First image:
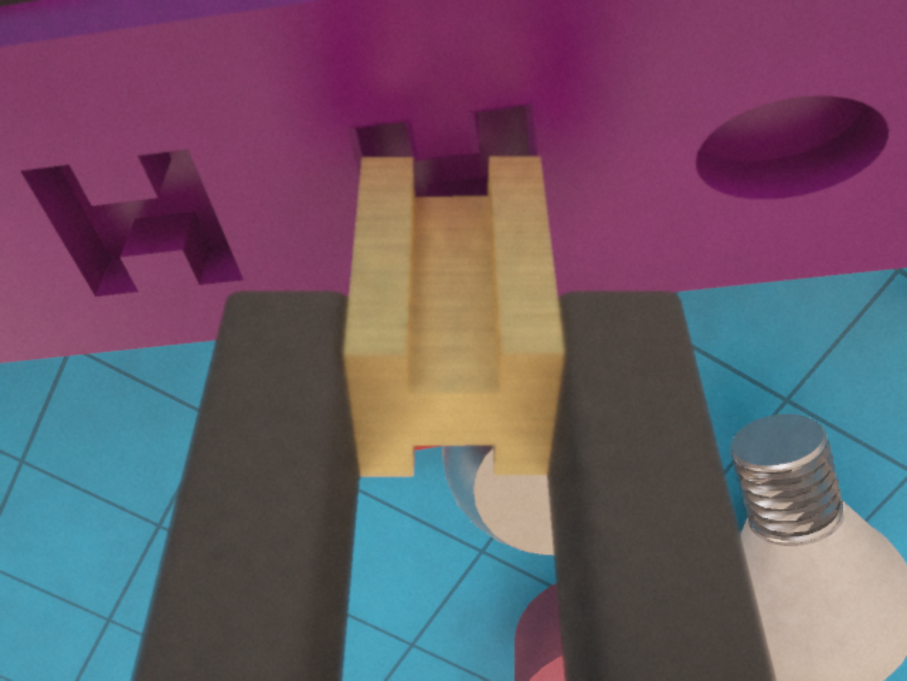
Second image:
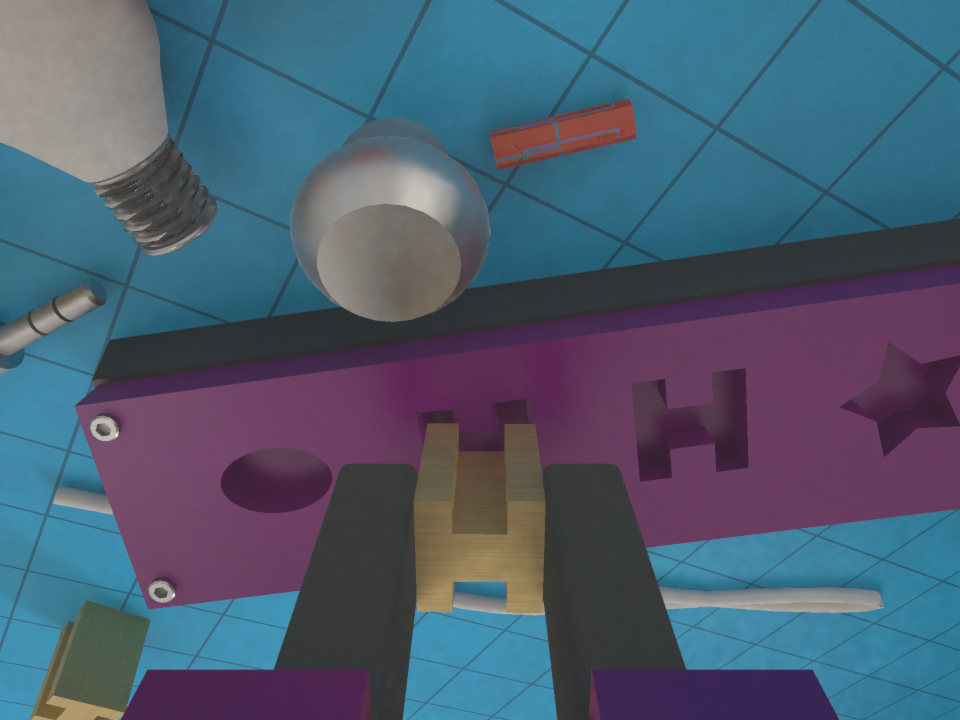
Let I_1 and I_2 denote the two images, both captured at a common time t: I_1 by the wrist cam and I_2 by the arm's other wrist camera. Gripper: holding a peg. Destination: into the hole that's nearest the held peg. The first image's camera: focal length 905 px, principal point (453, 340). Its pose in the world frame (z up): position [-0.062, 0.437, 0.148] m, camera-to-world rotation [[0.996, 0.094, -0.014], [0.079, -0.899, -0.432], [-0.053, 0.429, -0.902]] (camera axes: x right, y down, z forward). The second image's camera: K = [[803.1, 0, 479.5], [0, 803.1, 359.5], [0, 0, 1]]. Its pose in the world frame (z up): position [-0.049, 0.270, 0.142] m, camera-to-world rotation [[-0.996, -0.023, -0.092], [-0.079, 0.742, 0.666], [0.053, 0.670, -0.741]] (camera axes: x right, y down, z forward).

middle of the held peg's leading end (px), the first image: (451, 224)
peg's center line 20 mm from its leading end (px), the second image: (480, 521)
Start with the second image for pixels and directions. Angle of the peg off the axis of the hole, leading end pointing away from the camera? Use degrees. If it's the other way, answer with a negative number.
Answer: +2
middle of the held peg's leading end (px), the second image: (481, 472)
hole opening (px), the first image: (451, 190)
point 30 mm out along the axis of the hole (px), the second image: (481, 531)
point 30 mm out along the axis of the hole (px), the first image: (451, 348)
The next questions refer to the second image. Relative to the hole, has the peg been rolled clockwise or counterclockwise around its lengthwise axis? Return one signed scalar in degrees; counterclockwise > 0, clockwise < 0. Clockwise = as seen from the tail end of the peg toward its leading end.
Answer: -8
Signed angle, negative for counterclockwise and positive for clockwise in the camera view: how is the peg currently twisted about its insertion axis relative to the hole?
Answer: 8°
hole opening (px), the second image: (480, 454)
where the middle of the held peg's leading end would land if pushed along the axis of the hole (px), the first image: (451, 189)
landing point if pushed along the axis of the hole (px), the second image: (481, 454)
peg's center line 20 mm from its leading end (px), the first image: (452, 337)
